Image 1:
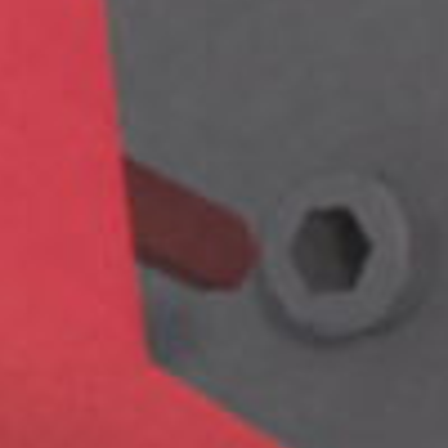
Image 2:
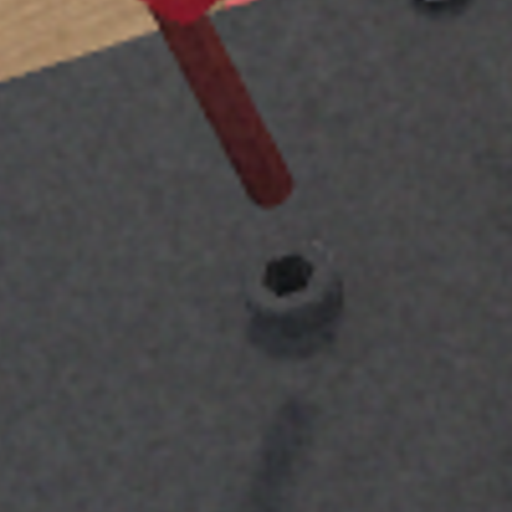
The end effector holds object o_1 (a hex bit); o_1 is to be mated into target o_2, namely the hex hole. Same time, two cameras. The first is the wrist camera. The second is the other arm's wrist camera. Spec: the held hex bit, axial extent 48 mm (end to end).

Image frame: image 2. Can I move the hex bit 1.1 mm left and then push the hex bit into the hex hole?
Not yet. Swing the hex bit's tail end 7 deg right and 9 deg towards the camera, pivoting on its leading end. Then make that move, and push it straight in.
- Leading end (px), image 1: (224,256)
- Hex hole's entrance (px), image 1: (329,250)
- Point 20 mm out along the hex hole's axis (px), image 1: (77,218)
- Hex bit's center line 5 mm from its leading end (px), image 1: (167,227)
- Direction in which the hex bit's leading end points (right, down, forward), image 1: [0.61, 0.32, 0.73]
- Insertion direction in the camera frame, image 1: [0.67, 0.13, 0.73]
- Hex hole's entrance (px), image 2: (287,274)
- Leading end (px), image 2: (274,194)
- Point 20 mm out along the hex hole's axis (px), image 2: (231,113)
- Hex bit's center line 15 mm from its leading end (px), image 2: (202,58)
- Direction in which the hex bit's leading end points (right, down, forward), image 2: [0.39, 0.71, 0.59]
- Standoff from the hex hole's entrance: 9.8 mm
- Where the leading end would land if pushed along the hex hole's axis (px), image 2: (300,270)
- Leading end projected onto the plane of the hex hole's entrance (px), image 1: (340,270)
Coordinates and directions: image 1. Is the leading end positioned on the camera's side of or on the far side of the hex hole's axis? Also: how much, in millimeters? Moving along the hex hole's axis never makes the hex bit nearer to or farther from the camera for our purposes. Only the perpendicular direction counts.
Camera's side, 0.7 mm
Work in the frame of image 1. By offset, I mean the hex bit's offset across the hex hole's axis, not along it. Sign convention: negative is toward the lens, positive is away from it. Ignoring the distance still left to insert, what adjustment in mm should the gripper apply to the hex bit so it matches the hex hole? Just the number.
0.7
